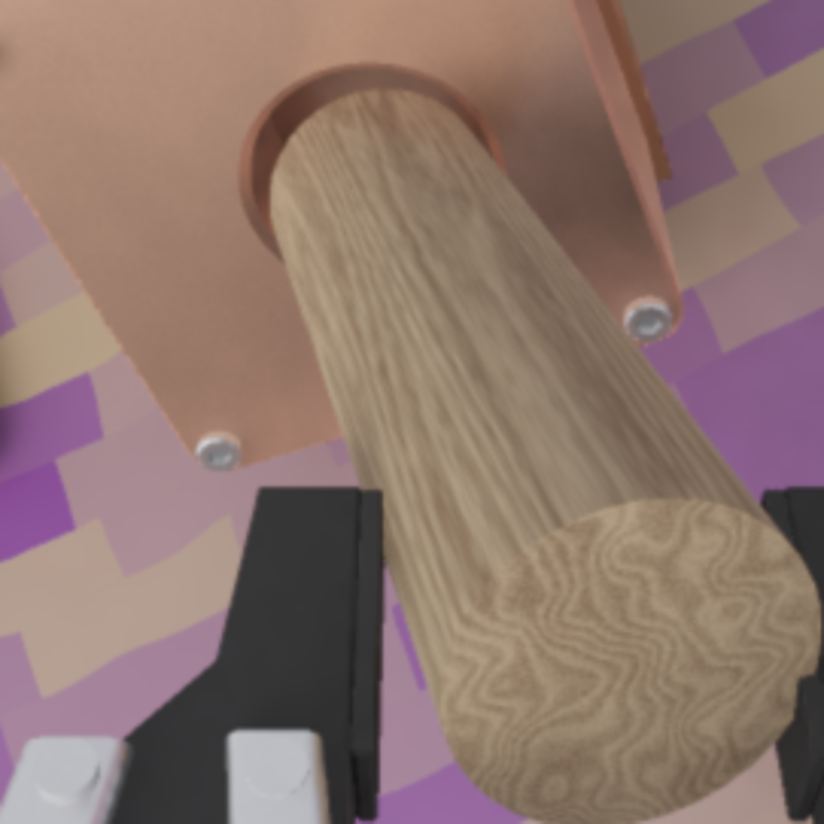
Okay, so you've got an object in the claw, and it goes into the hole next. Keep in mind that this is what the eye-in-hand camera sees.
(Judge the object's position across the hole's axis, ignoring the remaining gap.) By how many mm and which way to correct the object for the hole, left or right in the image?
1.3 mm left

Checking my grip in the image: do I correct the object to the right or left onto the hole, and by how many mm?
Left, 1.3 mm

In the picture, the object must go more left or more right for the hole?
More left

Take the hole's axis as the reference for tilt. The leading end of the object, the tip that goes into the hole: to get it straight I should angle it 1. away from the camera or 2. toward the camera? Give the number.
2

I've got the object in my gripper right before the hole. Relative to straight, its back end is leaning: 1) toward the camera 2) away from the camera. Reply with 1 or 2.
1

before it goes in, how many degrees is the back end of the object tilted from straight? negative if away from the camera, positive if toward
+12°

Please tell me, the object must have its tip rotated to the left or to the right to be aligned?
To the right.
